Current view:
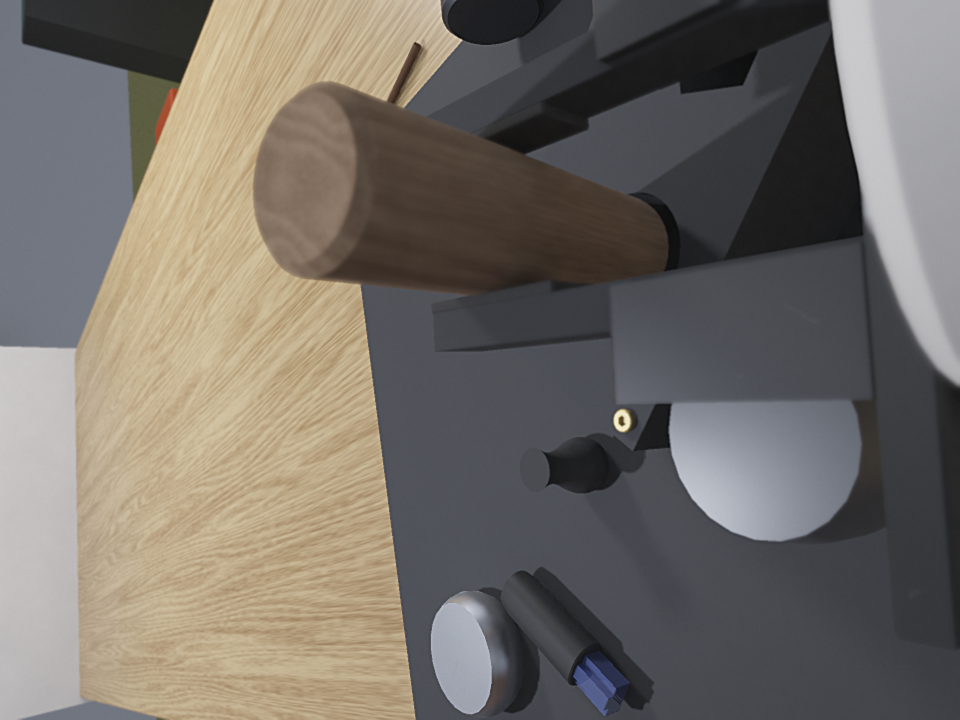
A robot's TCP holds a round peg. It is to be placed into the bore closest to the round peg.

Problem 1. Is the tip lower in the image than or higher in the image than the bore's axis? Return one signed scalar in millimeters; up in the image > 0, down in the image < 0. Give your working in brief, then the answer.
Tip at (618, 254), bore at (629, 254)
Gap along the axis ≈ 4.7 mm
Pushed straight in, it lands at (630, 256)
Its miss has a component of 1.9 px down in the image
Scale that way ≈ 3.97 px/mm
Offset = 1.9 / 3.97 = 0.5 mm
Final answer: -0.5
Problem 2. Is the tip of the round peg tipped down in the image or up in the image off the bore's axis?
Down
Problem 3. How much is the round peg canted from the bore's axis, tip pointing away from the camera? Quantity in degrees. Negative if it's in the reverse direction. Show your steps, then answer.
If it were straight, the round peg would be seen about 42° from end-on
It's seen about 29° from end-on
Its tail end leans 42 - 29 = 13° closer to the camera, so its tip points farther from the camera
Final answer: 13
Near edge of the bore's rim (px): (678, 262)
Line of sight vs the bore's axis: 41°
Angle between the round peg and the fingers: 82°
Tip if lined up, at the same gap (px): (616, 251)
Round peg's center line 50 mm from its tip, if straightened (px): (456, 226)
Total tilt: 13°
